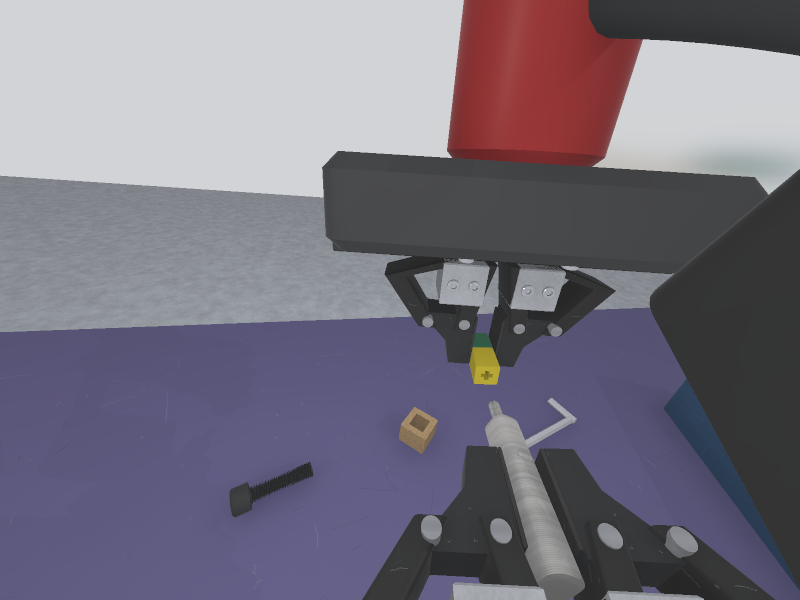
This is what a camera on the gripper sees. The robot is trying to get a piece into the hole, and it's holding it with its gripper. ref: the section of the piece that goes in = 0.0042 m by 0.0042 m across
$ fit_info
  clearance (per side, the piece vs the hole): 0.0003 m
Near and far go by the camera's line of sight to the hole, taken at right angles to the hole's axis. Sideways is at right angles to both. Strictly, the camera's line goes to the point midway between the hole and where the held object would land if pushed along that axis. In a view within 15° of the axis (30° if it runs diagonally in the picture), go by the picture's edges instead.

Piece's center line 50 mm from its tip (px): (548, 562)
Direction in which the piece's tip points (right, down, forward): [0.05, -0.38, 0.92]
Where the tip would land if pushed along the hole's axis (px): (486, 379)
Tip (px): (493, 403)
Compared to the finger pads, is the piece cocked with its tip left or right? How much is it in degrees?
0 deg
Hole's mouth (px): (486, 375)
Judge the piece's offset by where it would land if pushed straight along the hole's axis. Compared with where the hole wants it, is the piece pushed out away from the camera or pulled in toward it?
Pushed out
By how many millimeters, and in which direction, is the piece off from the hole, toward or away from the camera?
2 mm away from the camera
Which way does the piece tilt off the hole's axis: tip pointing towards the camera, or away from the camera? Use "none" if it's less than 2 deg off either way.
Away
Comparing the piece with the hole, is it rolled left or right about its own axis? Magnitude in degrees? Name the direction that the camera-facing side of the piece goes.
Hard to tell from this view: probably between 18 deg right and 50 deg right. A closer look or another angle would help.
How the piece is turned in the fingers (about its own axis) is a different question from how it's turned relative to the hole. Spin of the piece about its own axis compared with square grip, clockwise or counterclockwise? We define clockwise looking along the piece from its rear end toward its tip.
Clockwise
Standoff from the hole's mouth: 13 mm
